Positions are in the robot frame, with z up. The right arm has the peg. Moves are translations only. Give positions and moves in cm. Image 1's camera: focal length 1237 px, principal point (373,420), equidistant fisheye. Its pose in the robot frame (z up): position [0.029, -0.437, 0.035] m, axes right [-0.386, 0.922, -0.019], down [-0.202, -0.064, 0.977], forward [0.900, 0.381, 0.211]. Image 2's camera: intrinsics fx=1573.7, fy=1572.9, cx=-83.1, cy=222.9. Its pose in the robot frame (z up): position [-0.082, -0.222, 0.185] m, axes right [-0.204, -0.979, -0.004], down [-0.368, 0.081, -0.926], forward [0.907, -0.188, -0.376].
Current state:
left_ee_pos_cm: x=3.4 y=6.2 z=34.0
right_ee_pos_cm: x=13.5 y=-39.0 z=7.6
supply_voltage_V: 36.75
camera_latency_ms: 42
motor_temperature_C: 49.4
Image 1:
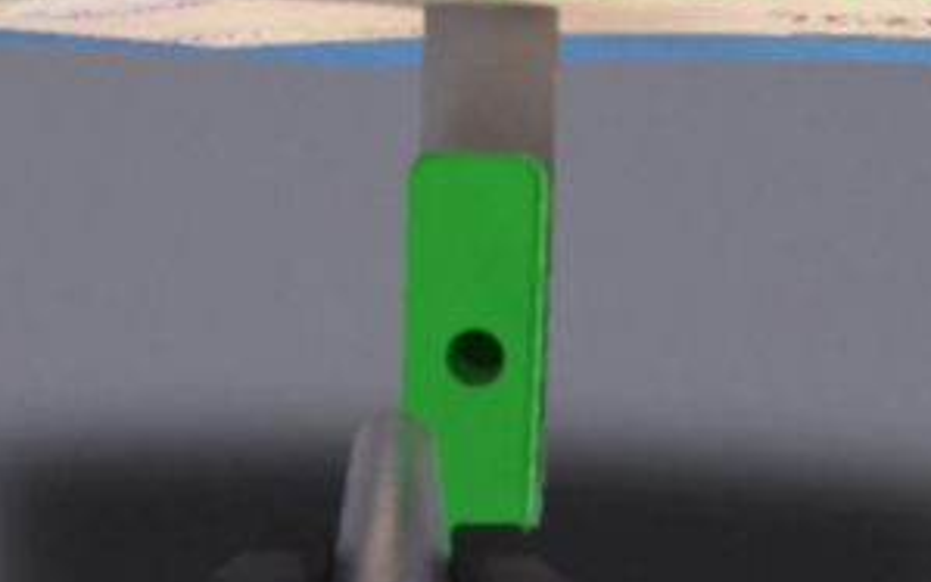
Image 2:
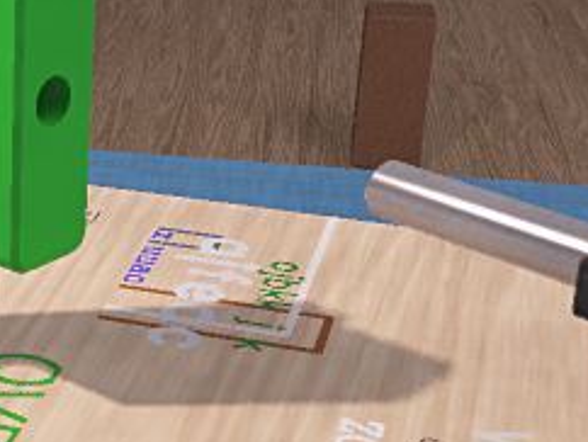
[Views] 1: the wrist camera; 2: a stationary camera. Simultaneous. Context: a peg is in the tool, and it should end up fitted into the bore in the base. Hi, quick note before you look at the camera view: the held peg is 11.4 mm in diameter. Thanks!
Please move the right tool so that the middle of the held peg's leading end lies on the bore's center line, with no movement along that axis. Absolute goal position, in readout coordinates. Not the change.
x=13.3 y=-38.7 z=7.6
